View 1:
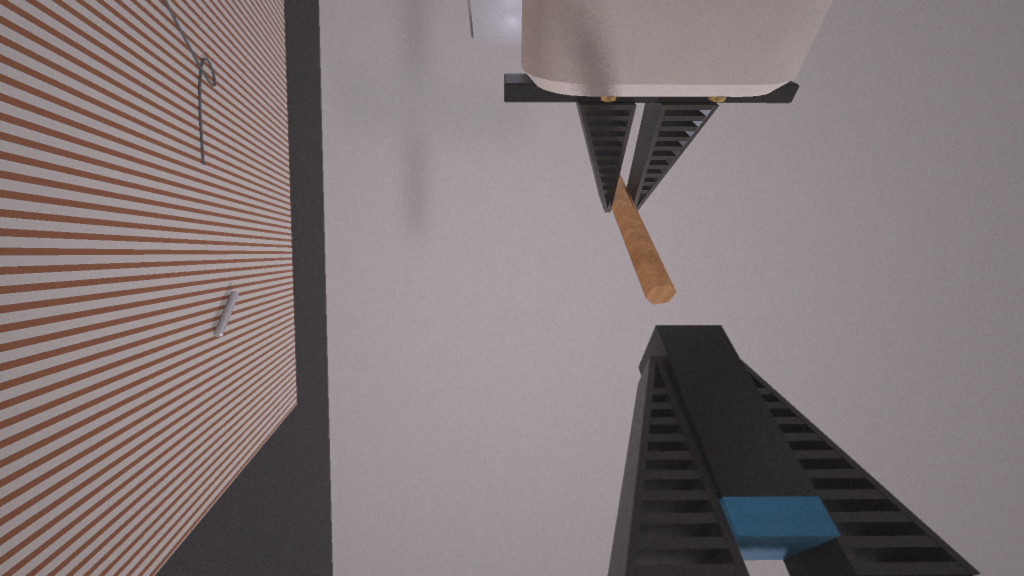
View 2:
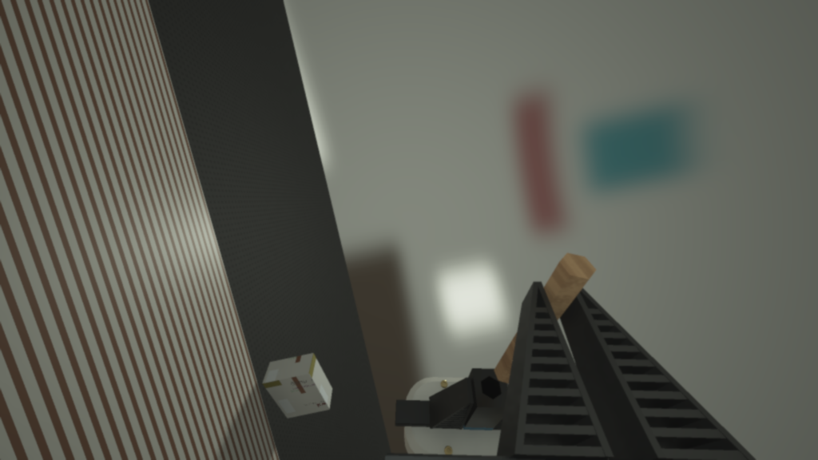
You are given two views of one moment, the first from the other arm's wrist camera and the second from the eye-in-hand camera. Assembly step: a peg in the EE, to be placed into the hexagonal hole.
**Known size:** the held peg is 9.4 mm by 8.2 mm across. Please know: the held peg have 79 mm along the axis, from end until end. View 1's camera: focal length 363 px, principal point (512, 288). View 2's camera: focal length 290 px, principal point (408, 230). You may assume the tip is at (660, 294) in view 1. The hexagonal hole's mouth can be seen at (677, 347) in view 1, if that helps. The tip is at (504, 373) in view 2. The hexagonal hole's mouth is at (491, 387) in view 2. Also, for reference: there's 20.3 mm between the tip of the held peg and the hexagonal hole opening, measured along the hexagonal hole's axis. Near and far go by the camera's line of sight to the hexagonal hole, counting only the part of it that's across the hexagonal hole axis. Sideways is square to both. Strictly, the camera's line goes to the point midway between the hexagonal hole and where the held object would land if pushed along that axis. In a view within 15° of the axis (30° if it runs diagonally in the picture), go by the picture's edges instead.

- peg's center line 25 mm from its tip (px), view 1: (640, 246)
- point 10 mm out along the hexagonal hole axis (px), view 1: (665, 320)
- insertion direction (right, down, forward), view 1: [0.01, 0.68, -0.73]
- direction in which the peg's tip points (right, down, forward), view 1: [0.00, 0.69, -0.73]
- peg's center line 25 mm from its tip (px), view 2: (519, 350)
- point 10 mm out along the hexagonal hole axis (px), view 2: (495, 380)
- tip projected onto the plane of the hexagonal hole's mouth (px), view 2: (494, 387)
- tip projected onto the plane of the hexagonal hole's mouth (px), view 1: (683, 346)
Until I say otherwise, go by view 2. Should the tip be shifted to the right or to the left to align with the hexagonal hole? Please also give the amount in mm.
left, 2 mm
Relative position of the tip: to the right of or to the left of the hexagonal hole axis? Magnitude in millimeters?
right, 2 mm
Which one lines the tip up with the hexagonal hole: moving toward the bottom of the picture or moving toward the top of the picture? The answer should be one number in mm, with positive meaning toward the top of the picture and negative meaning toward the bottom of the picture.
0
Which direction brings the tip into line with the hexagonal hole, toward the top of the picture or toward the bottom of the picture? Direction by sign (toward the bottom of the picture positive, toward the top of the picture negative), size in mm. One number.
0
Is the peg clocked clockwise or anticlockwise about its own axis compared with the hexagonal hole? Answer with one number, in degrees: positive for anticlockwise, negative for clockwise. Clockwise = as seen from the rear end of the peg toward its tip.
+14
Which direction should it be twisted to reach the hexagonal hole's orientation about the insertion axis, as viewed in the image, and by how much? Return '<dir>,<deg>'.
clockwise,14
